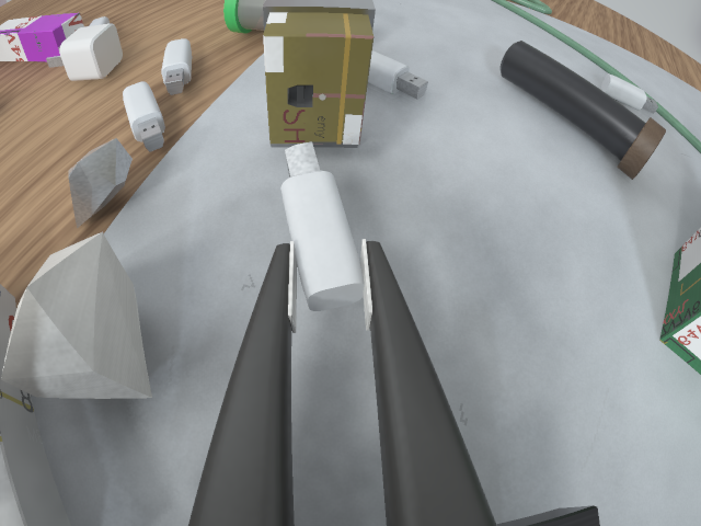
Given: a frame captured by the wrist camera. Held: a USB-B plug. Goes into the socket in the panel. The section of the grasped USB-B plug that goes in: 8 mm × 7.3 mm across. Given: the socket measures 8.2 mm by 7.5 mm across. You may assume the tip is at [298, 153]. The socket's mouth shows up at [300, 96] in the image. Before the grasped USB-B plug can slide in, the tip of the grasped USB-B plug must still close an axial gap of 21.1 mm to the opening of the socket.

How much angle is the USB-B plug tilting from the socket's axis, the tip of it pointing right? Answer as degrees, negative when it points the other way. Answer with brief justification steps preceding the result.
Tip at [298, 153]
30 mm back along its center line: [324, 251]
If it were straight, that would be at [295, 245]
The difference has a component of 29.3 px right
At about 4.47 px/mm, that's 29.3 / 4.47 = 6.6 mm
Its back end leans asin(6.6 / 30) = 13° that way, so its tip points left
Answer: -13

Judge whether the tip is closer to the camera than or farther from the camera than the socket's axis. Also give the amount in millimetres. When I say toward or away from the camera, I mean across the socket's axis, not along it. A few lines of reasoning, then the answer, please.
Tip at [298, 153], socket at [300, 96]
Gap along the axis ≈ 21.1 mm
Pushed straight in, it lands at [301, 108]
Its miss has a component of 11.8 px farther from the camera
Scale that way ≈ 2.69 px/mm
Offset = 11.8 / 2.69 = 4.4 mm
Answer: Farther, 4.4 mm

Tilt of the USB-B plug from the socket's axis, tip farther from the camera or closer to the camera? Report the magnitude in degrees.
Closer, 6 degrees
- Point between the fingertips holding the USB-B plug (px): [328, 251]
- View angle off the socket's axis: 33 degrees
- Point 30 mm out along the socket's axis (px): [296, 164]
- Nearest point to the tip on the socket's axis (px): [297, 140]
